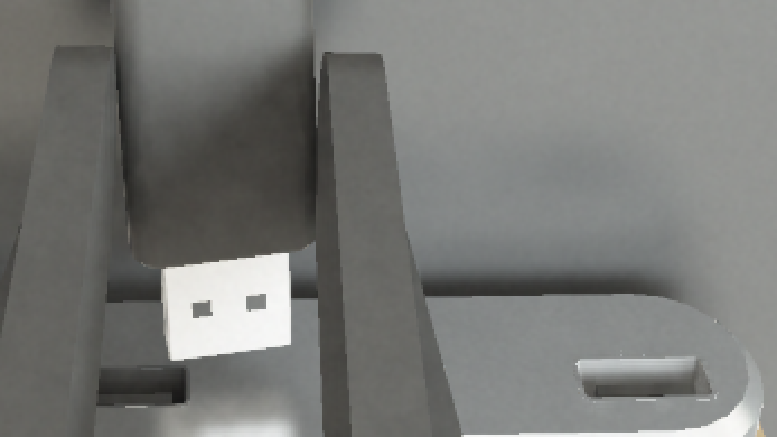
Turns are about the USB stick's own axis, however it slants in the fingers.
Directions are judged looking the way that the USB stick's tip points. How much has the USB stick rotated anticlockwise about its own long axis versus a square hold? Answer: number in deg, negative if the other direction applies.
9
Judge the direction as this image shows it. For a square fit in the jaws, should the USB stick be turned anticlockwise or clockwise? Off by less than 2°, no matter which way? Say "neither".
Clockwise
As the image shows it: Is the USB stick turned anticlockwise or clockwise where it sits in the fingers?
Anticlockwise
